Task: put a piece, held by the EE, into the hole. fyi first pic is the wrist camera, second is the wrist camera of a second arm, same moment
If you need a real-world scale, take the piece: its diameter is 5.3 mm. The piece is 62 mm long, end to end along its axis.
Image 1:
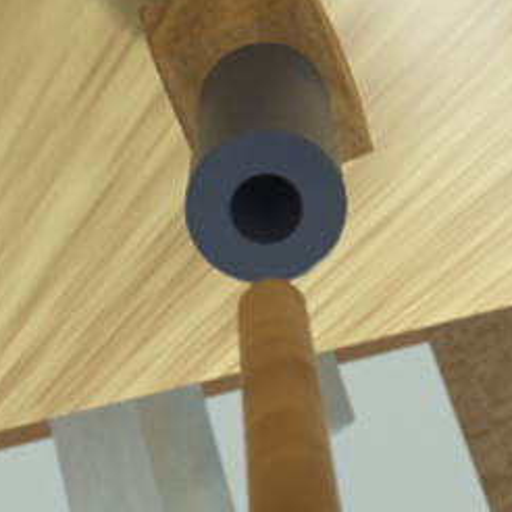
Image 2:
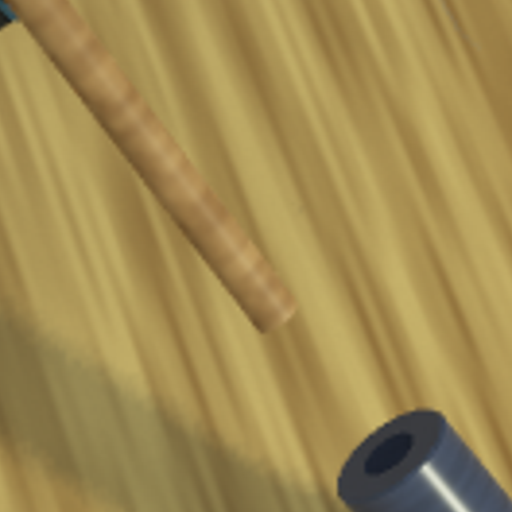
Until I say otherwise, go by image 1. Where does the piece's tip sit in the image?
(272, 311)

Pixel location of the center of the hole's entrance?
(266, 208)

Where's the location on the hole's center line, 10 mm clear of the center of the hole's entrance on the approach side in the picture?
(267, 252)

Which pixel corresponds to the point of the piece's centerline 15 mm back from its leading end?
(284, 415)

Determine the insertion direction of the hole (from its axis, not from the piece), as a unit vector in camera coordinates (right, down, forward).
[-0.05, -0.13, 0.99]

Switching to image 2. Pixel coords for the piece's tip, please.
(277, 316)

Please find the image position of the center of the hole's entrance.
(388, 453)

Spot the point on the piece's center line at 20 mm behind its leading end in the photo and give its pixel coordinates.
(172, 179)

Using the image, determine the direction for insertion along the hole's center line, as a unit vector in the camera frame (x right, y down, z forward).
[0.63, 0.70, 0.33]

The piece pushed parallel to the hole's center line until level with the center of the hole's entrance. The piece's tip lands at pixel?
(390, 452)

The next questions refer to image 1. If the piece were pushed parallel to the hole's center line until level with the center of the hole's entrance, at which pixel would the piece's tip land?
(269, 208)

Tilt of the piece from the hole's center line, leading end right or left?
left

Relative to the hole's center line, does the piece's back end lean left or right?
right

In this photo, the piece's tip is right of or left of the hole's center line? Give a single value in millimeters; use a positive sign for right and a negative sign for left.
0.3
